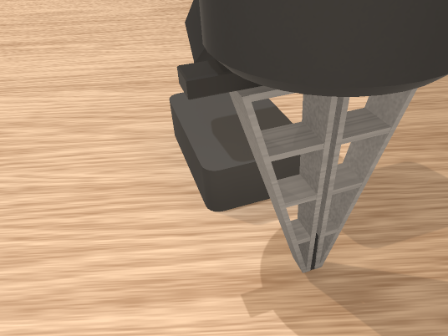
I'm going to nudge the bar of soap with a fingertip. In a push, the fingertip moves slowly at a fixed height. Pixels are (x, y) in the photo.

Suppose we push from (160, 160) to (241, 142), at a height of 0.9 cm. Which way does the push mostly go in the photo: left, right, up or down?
right

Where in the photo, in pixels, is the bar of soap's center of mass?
(233, 137)

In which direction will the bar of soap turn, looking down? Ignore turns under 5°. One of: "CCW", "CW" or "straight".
straight
